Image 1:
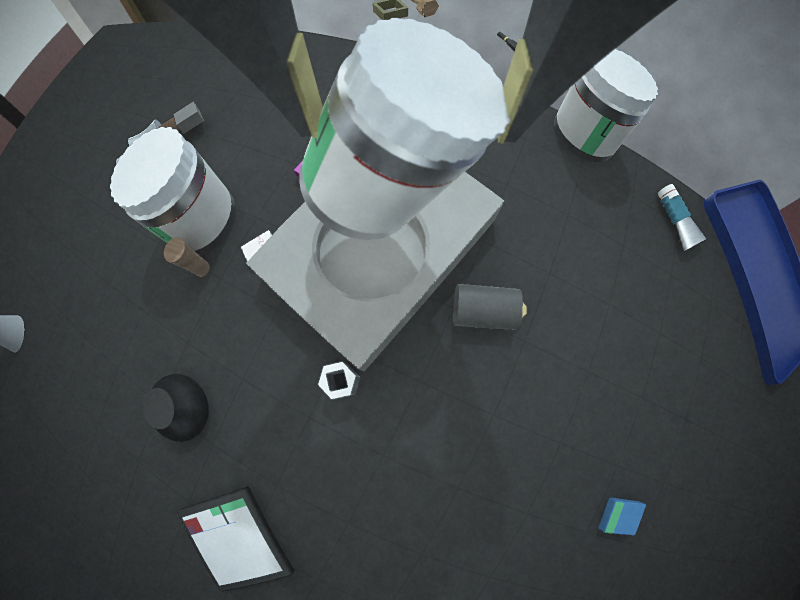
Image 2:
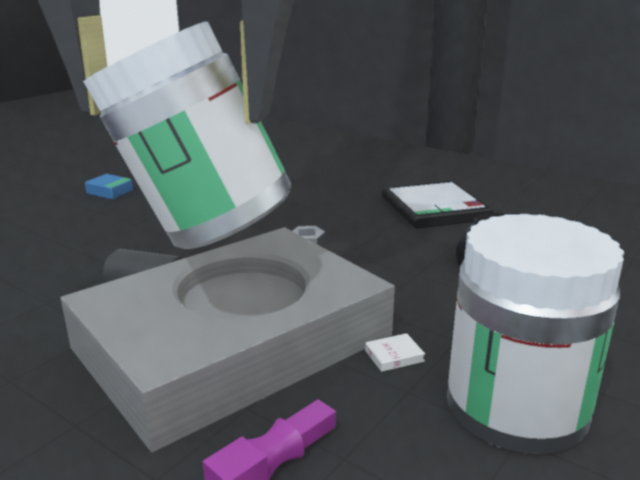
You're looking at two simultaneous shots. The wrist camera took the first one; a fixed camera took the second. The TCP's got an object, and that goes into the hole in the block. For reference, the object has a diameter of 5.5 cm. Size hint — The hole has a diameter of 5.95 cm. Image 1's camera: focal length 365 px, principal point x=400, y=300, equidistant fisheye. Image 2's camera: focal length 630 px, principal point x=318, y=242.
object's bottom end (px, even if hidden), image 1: x=358, y=185
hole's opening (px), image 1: x=370, y=243
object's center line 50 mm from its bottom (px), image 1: x=407, y=116
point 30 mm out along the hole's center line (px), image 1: x=365, y=218
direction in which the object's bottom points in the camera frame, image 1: [-0.42, 0.22, 0.88]
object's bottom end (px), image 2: x=234, y=216
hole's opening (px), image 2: x=242, y=282
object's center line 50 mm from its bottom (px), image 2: x=176, y=107
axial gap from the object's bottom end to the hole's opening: 38.1 mm
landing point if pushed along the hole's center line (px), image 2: x=239, y=295
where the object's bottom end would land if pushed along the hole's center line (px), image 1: x=366, y=221
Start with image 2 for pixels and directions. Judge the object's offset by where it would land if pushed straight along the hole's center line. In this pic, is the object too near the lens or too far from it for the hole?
Too near
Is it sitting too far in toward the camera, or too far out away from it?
Too far in toward the camera
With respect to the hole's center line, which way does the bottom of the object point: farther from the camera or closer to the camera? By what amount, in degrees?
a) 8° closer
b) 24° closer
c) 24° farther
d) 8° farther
a
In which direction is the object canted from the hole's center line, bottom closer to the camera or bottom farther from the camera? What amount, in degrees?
closer, 8°
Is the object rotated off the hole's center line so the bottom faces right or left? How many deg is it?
right, 24°
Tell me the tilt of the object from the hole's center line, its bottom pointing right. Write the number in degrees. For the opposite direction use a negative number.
24
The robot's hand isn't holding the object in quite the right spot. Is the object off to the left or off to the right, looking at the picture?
It's off to the left.
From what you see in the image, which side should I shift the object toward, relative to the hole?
The right
